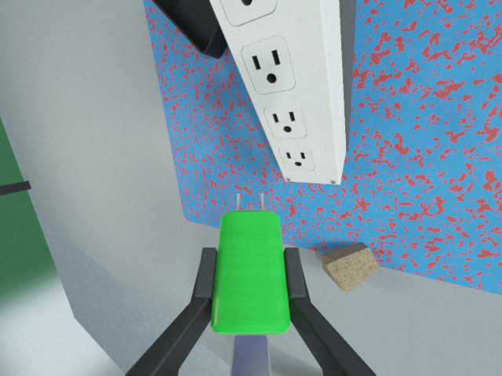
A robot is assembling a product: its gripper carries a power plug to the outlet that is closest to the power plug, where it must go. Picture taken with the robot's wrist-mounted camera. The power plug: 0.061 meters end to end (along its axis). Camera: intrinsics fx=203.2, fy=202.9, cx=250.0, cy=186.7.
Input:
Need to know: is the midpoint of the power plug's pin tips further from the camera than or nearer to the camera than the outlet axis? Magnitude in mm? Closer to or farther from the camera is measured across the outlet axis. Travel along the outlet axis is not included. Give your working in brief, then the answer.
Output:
Leading end at (250, 201), outlet at (285, 123)
Gap along the axis ≈ 71.4 mm
Pushed straight in, it lands at (283, 119)
Its miss has a component of 3.0 px nearer to the camera
Scale that way ≈ 1.06 px/mm
Offset = 3.0 / 1.06 = 2.8 mm
Answer: 2.8 mm nearer
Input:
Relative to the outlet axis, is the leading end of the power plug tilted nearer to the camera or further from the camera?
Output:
further
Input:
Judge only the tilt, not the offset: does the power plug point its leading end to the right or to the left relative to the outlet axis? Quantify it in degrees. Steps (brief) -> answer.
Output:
Leading end at (250, 201)
50 mm back along its center line: (250, 300)
If it were straight, that would be at (212, 293)
The difference has a component of 36.6 px to the right
At about 2.29 px/mm, that's 36.6 / 2.29 = 16.0 mm
Its back end leans asin(16.0 / 50) = 19° that way, so its leading end points to the left
Answer: 19° left
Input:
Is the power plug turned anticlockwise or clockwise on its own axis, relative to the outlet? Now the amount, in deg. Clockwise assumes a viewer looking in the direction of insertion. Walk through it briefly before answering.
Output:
Across its leading end, its midline runs from (237, 201) to (262, 201)
Matched to the outlet, that would run from (239, 203) to (262, 198)
So it's rolled about 22° clockwise
Answer: 22° clockwise
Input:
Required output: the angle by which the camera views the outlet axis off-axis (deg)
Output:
43
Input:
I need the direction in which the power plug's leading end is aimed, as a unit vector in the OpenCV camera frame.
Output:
[0.00, -0.79, 0.61]
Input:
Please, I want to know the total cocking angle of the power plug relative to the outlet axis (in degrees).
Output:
22
